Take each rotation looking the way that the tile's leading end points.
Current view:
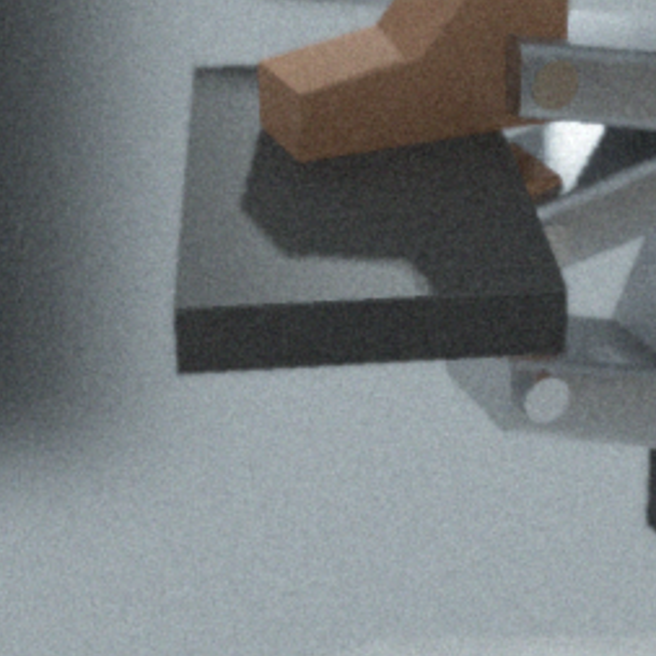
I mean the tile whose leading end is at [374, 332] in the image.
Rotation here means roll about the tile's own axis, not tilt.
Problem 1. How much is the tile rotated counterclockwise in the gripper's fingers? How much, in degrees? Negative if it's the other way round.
0
